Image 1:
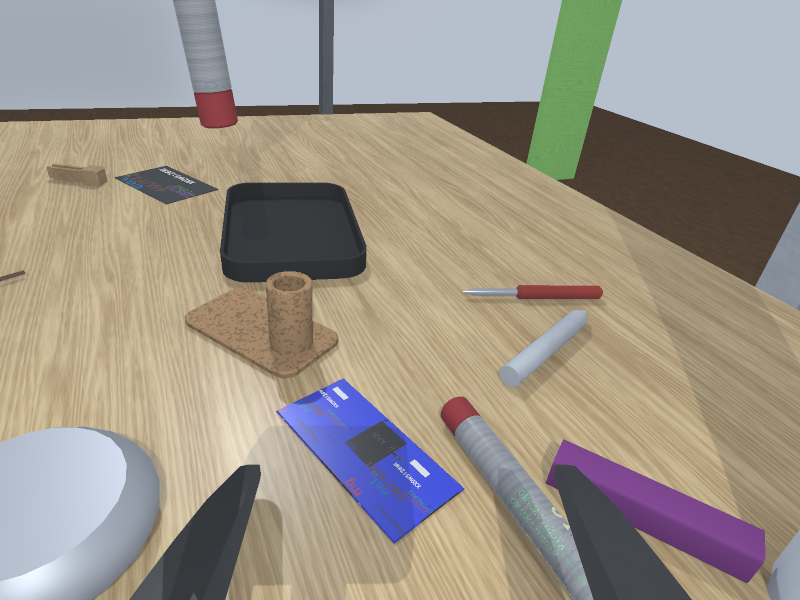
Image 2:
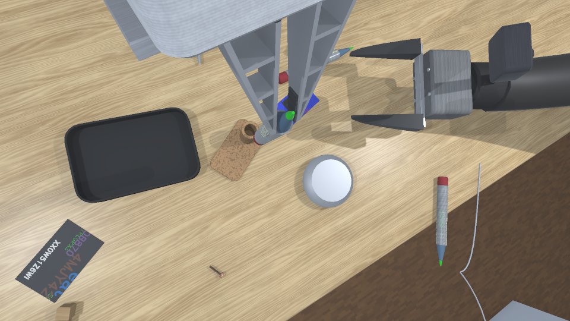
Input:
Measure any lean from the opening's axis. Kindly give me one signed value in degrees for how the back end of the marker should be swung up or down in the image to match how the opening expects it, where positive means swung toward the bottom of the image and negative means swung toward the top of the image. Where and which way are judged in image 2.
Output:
-7°
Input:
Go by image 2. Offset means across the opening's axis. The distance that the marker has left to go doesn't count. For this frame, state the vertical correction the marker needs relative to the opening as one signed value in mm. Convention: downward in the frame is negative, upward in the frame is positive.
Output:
+27.7 mm
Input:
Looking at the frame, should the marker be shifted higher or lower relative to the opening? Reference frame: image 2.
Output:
Higher
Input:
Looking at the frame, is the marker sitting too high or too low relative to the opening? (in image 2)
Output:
Too low
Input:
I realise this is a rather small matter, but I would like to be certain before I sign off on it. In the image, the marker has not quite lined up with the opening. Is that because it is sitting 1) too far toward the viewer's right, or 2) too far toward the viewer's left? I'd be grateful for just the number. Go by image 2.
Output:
1
